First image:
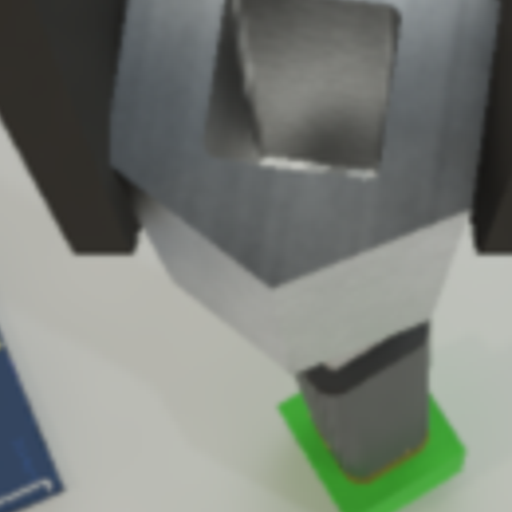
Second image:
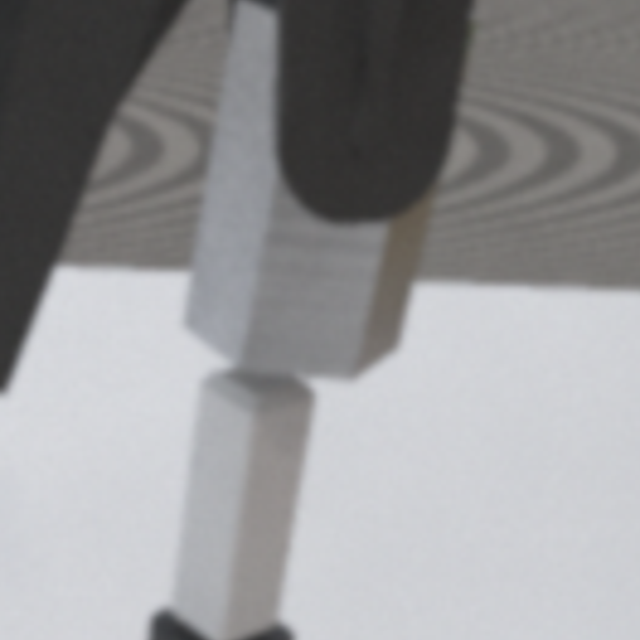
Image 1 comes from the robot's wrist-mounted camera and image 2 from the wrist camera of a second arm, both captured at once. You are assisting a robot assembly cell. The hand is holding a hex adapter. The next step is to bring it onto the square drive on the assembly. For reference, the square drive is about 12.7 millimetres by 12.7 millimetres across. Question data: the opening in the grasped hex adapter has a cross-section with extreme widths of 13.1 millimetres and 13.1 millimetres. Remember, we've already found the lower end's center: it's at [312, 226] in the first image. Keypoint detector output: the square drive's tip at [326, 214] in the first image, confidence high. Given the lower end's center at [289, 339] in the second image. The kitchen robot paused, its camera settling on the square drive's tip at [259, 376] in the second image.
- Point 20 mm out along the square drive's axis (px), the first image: [314, 152]
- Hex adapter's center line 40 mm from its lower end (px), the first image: [304, 109]
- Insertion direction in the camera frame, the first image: [0.07, 0.12, 0.99]
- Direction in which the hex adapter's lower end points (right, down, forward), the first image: [0.02, 0.06, 1.00]
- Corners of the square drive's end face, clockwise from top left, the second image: [208, 371], [262, 354], [310, 381], [256, 399]
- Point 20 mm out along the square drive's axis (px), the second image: [278, 249]
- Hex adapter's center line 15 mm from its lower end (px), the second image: [309, 240]
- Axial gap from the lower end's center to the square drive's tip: 6.5 mm
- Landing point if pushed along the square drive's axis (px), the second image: [282, 379]
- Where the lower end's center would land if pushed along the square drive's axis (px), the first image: [316, 244]

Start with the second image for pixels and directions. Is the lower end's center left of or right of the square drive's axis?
Right

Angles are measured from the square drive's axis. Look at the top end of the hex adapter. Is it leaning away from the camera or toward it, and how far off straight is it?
Away from the camera, 4 degrees

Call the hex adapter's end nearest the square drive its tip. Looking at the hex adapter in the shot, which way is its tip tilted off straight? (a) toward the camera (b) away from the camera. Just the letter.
a

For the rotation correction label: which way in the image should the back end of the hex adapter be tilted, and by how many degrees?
Left, 2°

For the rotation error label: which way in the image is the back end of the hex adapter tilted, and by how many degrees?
Right, 2°

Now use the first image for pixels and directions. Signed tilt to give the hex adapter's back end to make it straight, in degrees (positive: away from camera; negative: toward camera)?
+4°

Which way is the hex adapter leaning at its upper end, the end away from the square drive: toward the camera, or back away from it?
Toward the camera
